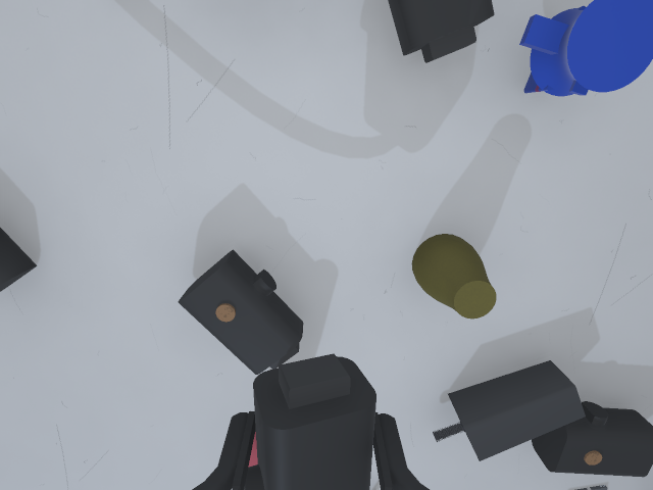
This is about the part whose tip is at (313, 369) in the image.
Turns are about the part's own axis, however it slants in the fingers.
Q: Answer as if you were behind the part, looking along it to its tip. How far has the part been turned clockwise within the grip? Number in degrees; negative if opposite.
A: +20
